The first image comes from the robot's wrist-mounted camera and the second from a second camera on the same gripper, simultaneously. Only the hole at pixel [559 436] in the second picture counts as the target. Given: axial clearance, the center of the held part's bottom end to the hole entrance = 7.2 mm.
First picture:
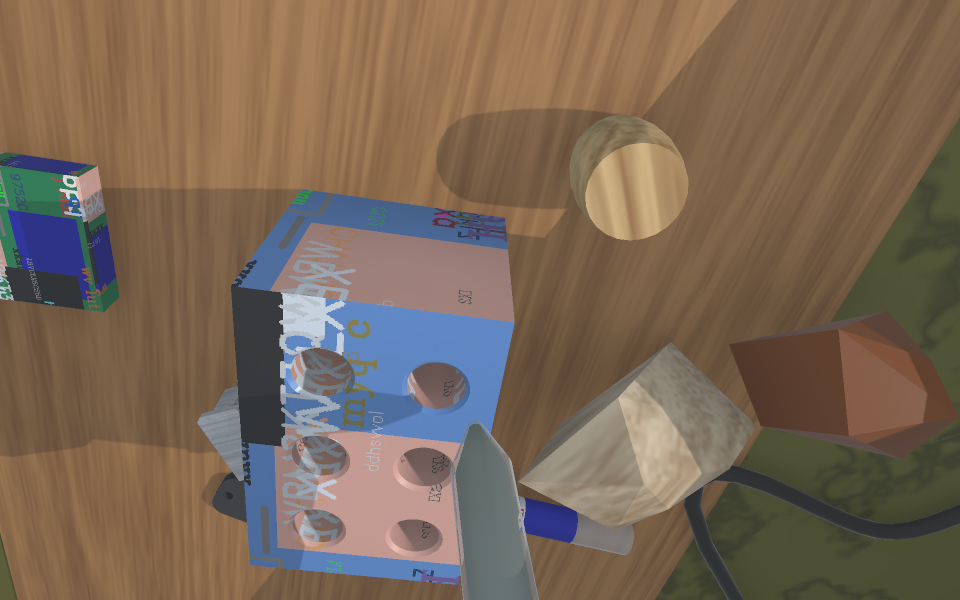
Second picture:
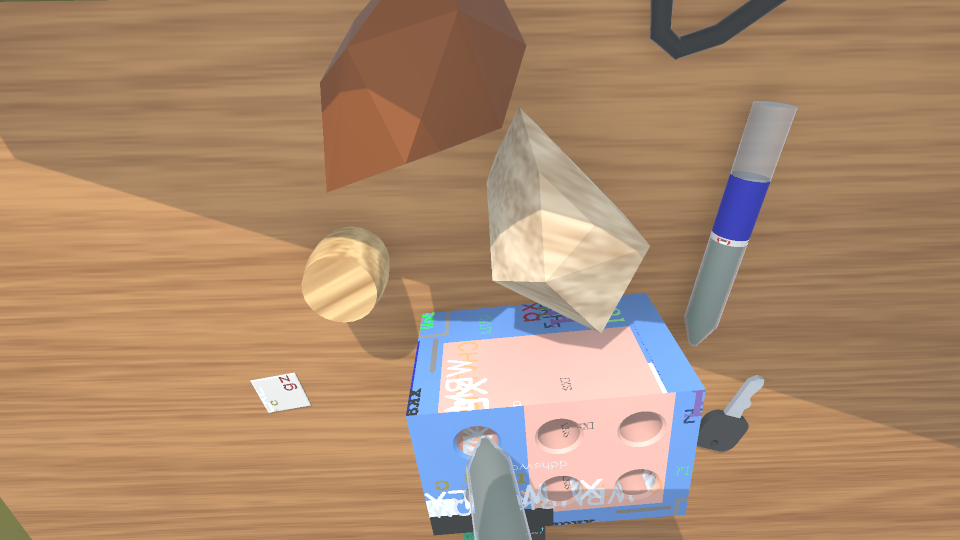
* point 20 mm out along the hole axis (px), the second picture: [570, 491]
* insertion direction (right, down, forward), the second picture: [-0.03, -0.48, 0.88]
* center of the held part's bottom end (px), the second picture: [483, 439]
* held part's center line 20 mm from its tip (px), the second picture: [493, 490]
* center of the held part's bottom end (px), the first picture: [474, 425]
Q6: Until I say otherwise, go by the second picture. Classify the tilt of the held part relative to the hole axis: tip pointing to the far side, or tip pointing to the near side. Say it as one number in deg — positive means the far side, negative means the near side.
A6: 8.0
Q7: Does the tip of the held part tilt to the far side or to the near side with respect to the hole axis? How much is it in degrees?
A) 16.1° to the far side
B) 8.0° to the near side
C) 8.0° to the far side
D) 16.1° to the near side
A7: C
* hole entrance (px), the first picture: [424, 470]
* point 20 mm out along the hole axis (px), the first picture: [416, 538]
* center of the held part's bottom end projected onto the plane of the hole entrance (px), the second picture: [483, 421]
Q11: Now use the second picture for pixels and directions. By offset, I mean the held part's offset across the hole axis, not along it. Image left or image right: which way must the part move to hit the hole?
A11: Image right
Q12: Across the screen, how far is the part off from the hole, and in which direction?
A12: 23 mm to the left
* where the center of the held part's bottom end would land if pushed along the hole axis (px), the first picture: [475, 403]
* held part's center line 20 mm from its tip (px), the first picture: [486, 505]
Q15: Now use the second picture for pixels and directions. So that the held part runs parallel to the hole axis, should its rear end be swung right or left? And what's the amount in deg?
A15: left, 7.0°
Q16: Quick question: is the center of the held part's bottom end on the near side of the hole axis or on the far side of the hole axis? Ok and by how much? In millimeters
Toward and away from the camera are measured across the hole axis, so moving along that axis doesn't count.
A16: near side, 10 mm
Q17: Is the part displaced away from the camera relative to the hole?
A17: No
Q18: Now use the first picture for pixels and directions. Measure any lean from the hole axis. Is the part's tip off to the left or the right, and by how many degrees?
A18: The left, 7.6°
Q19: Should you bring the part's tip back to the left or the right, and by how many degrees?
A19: The right, 7.6°
